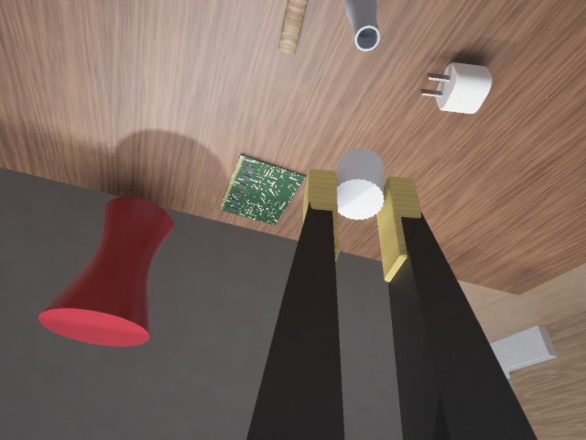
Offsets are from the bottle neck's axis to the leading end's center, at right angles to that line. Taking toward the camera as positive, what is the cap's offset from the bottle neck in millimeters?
-7.3 mm
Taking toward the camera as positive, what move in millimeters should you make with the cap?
7.3 mm
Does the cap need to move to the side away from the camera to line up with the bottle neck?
No
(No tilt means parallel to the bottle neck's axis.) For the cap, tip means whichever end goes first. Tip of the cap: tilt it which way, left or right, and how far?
5° to the left
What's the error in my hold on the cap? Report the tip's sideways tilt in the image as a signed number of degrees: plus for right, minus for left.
5°
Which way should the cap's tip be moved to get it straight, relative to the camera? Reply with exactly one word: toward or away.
toward
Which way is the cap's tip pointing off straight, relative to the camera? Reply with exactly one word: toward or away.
away
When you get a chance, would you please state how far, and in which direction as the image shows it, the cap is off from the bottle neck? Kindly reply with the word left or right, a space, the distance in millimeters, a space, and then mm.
left 11.0 mm
